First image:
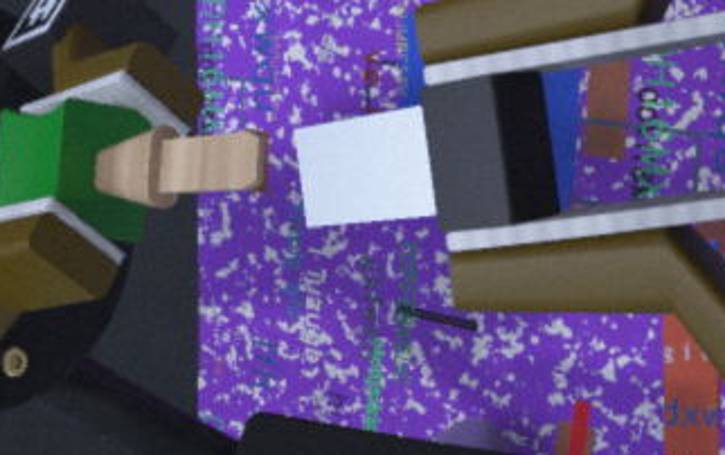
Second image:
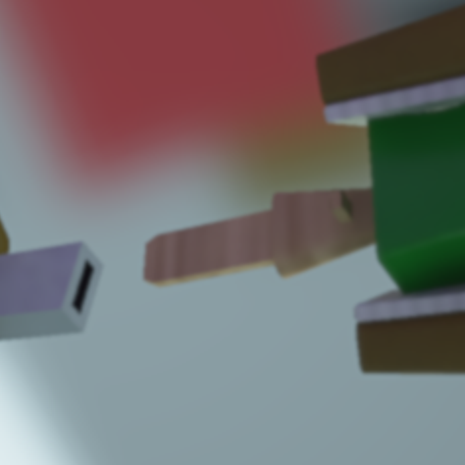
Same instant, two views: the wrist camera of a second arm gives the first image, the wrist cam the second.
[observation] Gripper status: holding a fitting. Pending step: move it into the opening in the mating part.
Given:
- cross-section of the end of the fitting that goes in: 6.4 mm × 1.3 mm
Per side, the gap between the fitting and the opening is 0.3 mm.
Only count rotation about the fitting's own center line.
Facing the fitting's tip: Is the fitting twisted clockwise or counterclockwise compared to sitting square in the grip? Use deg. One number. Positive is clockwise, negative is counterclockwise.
-29
